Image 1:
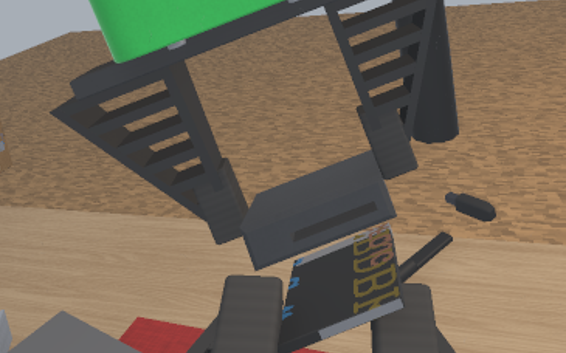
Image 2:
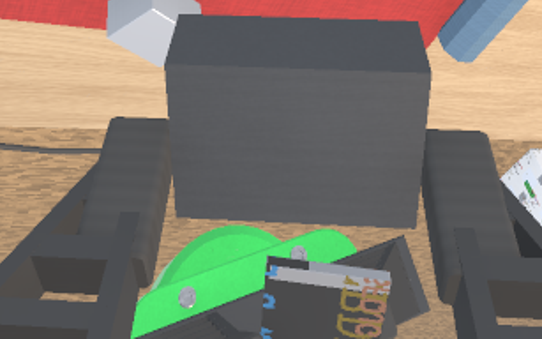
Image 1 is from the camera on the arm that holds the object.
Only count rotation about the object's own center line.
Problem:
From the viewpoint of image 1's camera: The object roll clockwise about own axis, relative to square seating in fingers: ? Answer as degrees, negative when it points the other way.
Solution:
-25.3
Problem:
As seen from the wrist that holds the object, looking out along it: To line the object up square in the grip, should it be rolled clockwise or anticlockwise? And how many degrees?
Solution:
25.3° clockwise
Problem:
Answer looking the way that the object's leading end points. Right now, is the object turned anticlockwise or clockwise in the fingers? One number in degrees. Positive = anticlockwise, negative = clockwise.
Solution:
25.3
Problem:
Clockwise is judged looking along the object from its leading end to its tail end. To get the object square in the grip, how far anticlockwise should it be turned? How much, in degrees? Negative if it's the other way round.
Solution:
25.3
